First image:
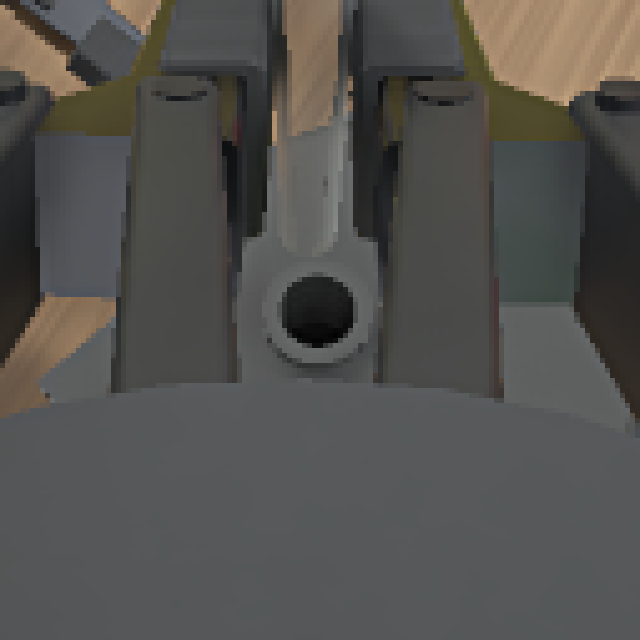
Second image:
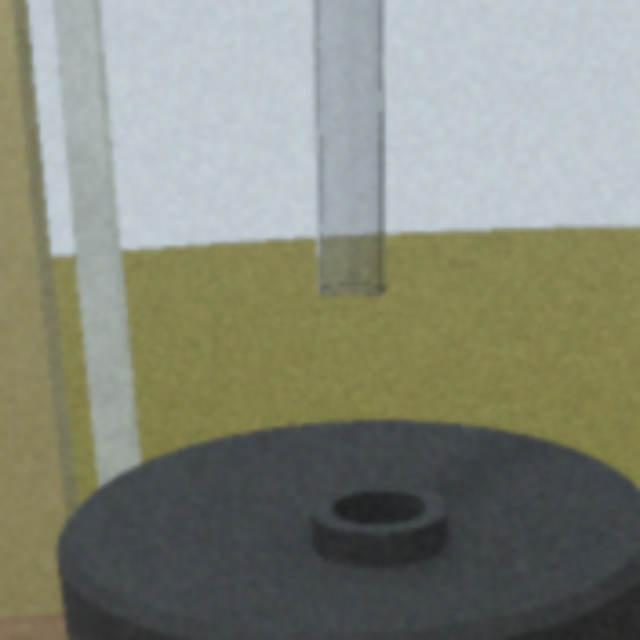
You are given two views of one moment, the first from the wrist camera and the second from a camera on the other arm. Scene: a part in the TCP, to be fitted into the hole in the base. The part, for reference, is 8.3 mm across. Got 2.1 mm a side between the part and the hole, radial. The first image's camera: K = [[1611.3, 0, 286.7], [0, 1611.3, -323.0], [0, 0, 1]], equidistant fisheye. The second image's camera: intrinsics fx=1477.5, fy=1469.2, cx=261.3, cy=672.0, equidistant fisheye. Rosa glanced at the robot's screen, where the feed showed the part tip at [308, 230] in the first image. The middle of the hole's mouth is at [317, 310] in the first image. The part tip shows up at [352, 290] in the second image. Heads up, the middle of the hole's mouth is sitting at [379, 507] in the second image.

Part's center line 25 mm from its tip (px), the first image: [309, 178]
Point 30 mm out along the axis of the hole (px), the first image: [320, 256]
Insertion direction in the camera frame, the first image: [0.01, 0.62, 0.79]
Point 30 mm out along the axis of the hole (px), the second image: [371, 284]
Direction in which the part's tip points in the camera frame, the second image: [0.03, 0.90, 0.44]
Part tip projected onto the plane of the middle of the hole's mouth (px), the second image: [360, 518]
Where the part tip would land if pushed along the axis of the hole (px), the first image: [307, 286]
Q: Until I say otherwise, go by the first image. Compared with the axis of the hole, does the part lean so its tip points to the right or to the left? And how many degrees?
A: 0 degrees
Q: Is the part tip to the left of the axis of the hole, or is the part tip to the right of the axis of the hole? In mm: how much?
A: Left, 1.9 mm
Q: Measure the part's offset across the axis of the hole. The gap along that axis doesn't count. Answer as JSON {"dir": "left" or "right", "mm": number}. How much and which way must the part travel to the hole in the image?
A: {"dir": "right", "mm": 1.9}
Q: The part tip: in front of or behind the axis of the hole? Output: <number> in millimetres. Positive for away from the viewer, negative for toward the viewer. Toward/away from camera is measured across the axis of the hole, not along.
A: 4.1
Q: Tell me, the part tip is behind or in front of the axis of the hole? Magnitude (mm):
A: Behind, 4.1 mm
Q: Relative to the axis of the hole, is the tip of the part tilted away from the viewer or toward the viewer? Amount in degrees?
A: Away, 2 degrees
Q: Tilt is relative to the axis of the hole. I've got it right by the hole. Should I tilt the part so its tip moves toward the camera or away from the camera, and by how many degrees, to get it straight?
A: Tip toward the camera, 2°
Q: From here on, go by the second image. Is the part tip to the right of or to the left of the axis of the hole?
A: Left
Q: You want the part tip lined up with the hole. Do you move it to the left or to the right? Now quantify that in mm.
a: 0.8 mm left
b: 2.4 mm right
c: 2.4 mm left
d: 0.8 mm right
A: b
